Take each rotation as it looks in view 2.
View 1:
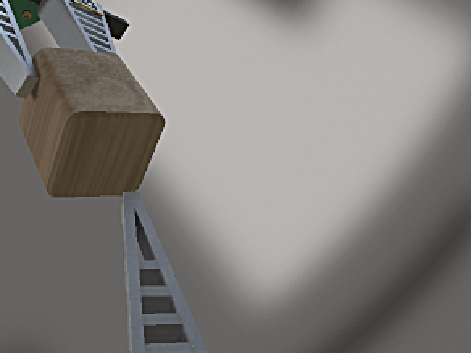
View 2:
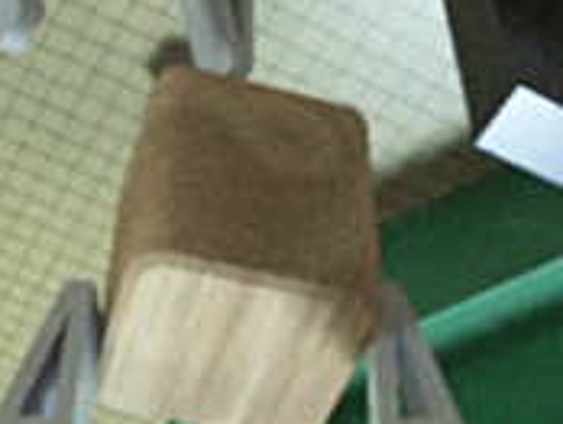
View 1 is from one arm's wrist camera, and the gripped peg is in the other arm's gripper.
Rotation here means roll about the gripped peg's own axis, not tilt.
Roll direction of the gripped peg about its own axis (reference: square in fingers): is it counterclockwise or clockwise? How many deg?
Clockwise, 18°

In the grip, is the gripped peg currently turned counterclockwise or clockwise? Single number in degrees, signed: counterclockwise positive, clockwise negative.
-18
